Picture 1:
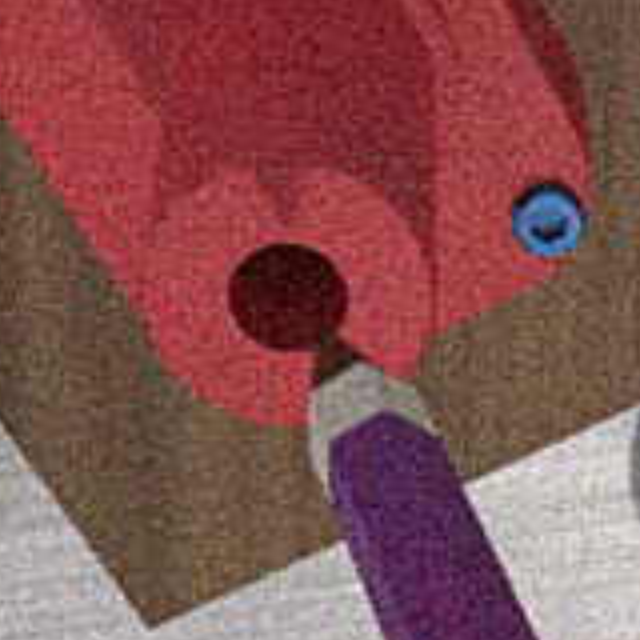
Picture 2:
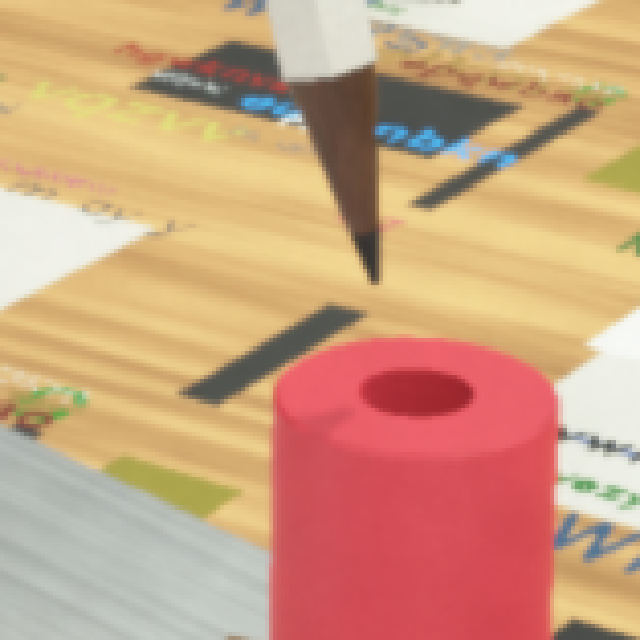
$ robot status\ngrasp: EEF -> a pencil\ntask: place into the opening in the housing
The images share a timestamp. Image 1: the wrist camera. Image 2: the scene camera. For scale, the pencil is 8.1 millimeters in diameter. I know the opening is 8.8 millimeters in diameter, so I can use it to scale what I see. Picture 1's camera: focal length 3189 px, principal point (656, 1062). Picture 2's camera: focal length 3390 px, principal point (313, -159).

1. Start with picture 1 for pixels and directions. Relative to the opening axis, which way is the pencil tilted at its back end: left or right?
right
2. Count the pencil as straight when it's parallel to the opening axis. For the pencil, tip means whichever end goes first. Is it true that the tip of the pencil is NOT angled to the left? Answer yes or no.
no
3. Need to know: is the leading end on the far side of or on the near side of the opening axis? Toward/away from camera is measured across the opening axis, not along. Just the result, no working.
near side
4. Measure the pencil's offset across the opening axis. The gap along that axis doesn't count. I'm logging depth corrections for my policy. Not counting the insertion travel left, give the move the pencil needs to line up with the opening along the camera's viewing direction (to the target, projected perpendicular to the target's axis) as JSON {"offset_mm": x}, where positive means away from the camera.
{"offset_mm": 2}
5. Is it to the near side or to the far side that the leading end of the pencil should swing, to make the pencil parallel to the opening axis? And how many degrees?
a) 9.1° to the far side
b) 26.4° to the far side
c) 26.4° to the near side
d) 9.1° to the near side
d
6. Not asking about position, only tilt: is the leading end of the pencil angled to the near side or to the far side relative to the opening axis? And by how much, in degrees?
far side, 9.1°
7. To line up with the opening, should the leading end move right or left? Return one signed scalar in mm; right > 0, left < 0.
-2
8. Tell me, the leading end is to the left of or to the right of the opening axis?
right
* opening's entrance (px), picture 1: (288, 298)
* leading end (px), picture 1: (322, 329)
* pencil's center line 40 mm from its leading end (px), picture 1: (425, 563)
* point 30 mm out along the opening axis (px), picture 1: (273, 518)
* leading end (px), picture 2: (375, 283)
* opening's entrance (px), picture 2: (416, 392)
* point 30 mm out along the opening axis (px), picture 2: (426, 9)
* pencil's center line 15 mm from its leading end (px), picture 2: (335, 92)
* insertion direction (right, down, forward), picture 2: [-0.02, 0.97, 0.26]
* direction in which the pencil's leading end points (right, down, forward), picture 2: [0.20, 0.96, 0.19]
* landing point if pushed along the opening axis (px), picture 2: (373, 386)
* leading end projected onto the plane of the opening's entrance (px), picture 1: (325, 273)
